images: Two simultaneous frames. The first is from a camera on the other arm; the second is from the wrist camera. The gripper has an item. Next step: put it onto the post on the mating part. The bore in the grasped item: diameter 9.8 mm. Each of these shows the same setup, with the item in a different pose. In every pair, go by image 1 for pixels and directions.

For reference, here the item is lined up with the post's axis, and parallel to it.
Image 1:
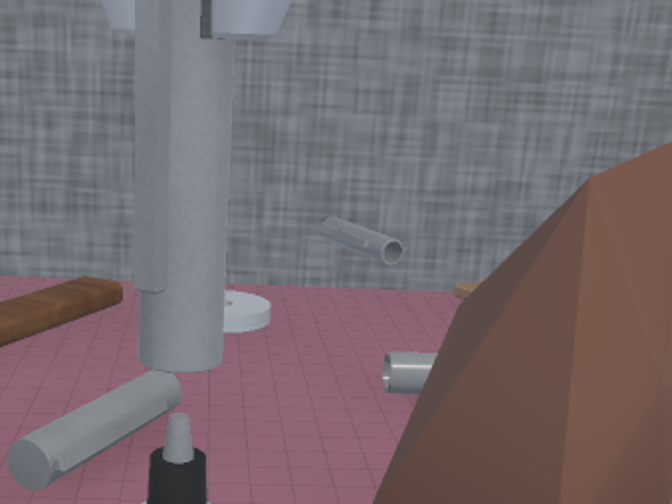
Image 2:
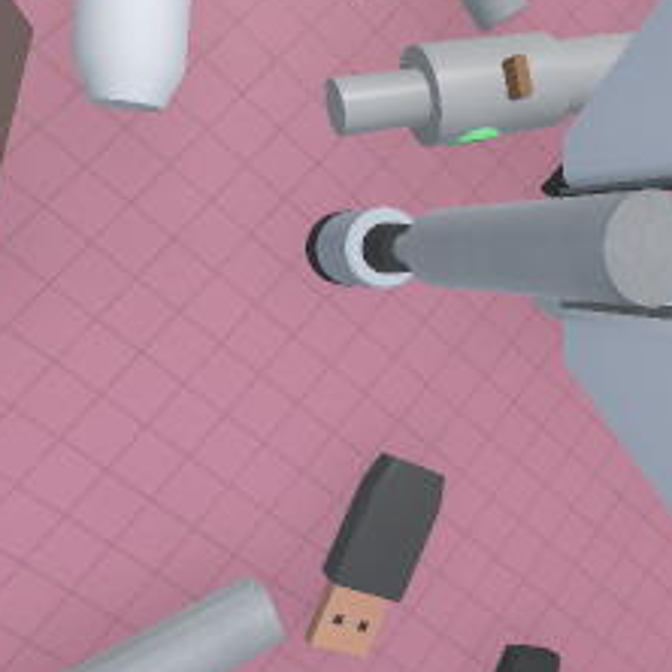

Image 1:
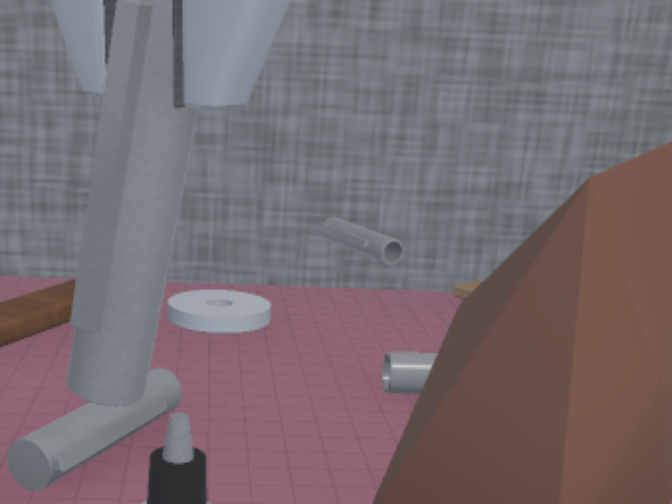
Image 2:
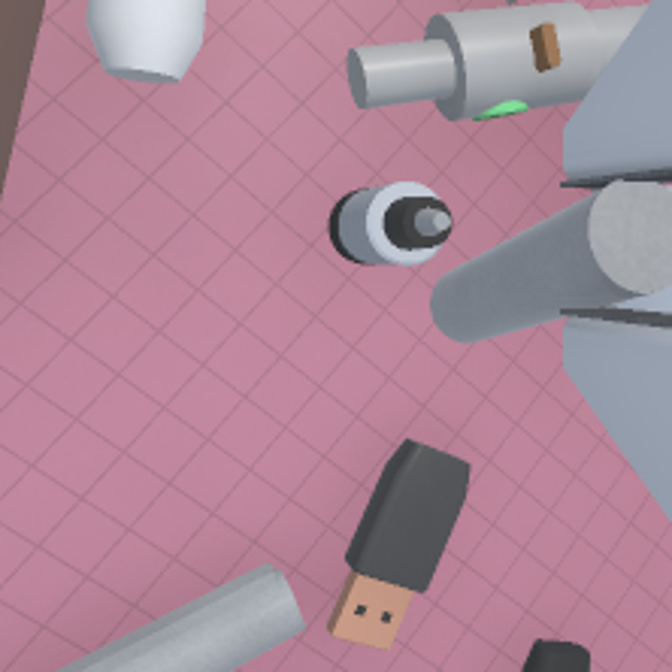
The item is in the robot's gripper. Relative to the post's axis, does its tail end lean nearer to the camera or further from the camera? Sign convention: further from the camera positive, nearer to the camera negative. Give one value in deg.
-6

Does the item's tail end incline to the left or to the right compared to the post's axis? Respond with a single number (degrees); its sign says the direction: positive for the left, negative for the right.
-9

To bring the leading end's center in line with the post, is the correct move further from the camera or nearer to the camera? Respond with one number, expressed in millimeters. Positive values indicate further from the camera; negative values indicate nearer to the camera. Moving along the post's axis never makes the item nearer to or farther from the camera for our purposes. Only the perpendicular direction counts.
-8
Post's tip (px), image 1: (178, 416)
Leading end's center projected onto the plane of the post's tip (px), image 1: (105, 395)
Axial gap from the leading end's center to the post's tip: 1 mm

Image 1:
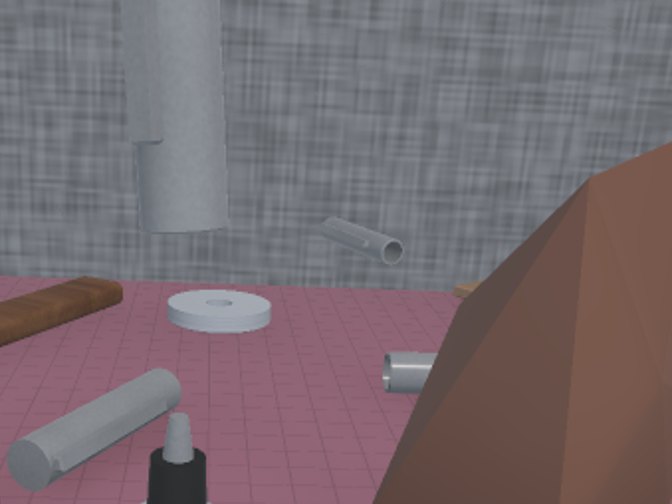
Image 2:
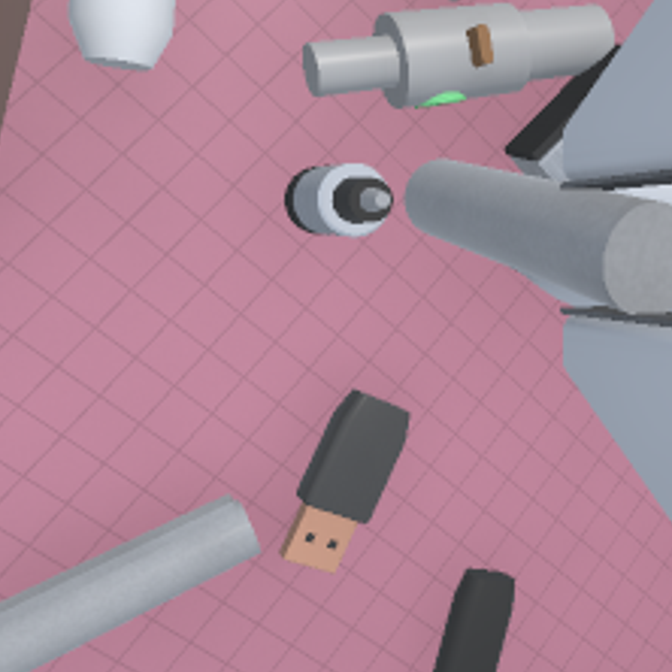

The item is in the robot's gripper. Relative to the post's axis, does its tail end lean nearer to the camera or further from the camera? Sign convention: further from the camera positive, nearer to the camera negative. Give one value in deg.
5

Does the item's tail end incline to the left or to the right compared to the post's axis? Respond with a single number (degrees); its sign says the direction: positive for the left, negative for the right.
4

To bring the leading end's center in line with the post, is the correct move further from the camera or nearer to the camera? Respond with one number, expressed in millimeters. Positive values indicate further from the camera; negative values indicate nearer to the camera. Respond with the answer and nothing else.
0
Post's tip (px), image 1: (178, 416)
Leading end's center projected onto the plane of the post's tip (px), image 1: (180, 416)
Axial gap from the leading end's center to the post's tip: 27 mm

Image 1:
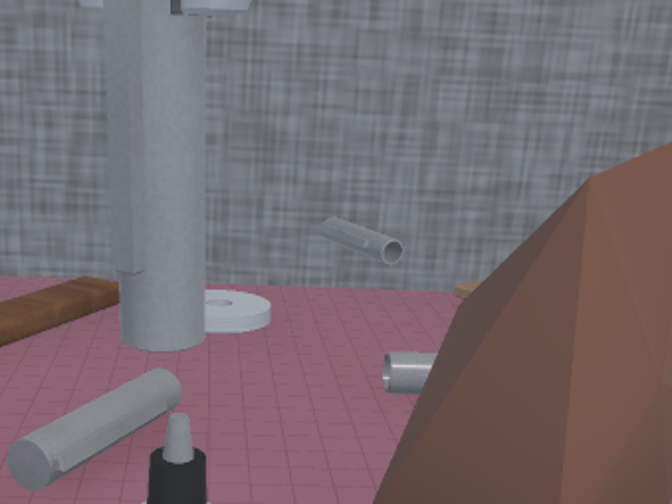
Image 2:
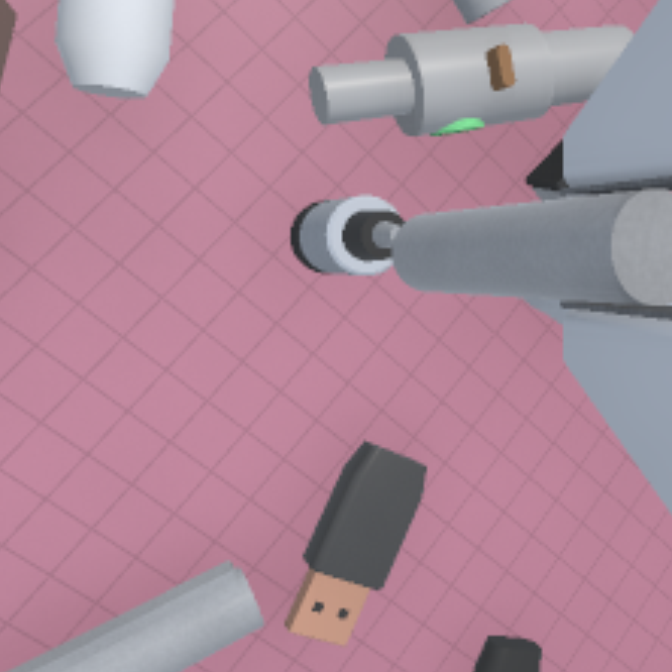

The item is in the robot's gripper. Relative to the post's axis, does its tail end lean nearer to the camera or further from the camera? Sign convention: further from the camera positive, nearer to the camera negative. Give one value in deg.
-2

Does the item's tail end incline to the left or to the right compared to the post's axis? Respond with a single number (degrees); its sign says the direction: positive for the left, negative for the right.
2

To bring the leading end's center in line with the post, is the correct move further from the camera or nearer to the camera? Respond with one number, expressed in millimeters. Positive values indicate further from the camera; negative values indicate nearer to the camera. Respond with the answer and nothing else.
-2
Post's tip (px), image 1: (178, 416)
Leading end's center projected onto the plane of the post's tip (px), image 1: (161, 411)
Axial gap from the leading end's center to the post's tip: 11 mm
